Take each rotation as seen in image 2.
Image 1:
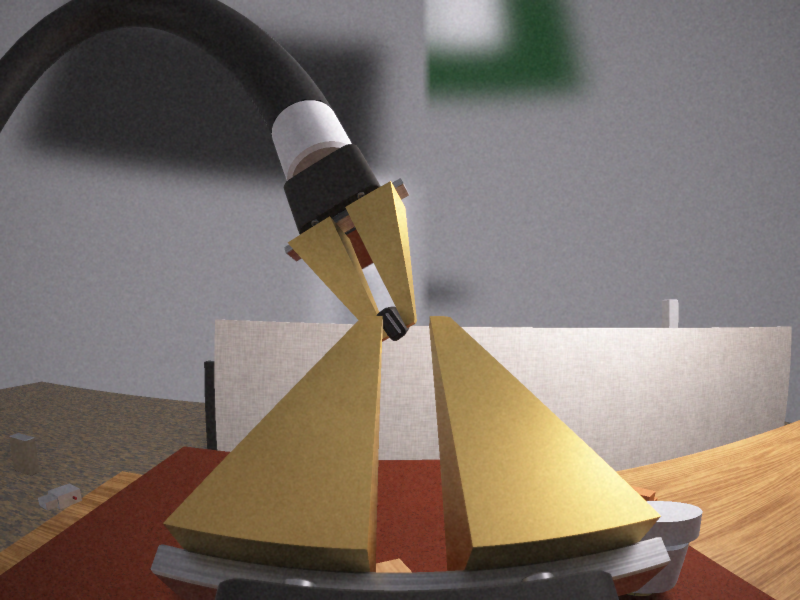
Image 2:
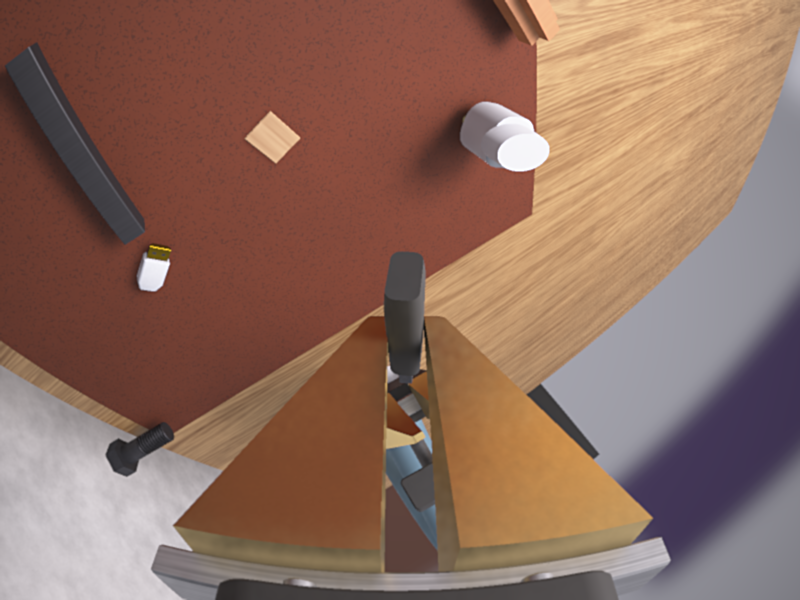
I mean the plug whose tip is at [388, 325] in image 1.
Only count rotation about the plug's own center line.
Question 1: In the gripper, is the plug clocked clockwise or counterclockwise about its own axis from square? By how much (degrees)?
Clockwise, 7 deg

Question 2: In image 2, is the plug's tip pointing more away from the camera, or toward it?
Away

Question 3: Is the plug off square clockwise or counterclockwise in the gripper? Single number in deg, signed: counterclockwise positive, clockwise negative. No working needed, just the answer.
-7

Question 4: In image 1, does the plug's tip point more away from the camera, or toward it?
Toward
